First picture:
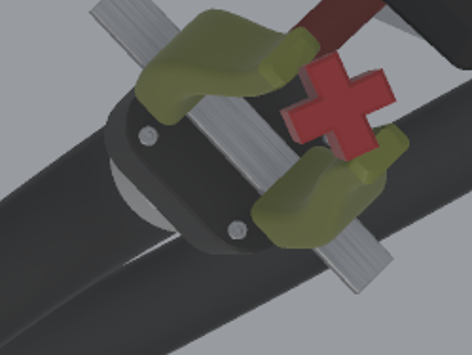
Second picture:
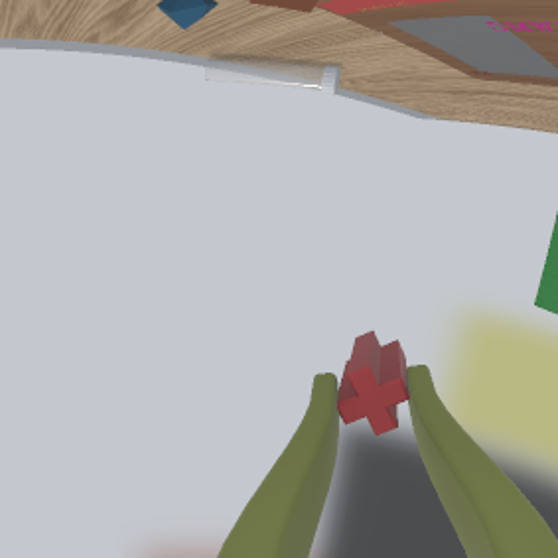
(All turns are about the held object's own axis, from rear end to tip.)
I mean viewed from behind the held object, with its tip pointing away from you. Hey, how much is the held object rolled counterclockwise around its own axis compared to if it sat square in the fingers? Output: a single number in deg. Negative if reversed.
19
